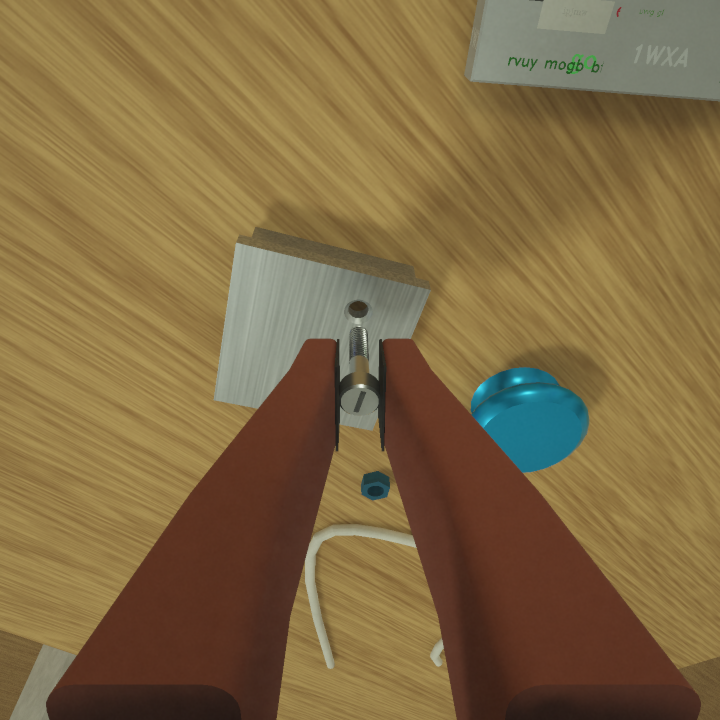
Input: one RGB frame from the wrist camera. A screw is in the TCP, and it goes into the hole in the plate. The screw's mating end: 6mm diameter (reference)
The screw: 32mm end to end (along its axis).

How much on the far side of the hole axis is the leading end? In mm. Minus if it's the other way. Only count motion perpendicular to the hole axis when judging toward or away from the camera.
+0.3
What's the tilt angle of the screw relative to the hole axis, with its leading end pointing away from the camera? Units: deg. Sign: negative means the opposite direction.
0
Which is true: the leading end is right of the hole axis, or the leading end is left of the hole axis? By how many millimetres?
0.0 mm
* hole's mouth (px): (358, 312)
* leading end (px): (358, 333)
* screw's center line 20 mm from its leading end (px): (359, 372)
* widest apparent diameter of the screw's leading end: 18 px
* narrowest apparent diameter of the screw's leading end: 15 px
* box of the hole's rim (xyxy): [348, 303, 368, 320]
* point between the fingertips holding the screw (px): (359, 377)
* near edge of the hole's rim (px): (358, 303)
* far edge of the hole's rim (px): (358, 320)
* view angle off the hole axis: 32°
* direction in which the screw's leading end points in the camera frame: [0.00, -0.62, 0.79]
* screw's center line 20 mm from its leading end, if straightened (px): (359, 372)
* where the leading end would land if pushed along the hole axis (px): (358, 312)
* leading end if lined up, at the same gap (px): (358, 332)
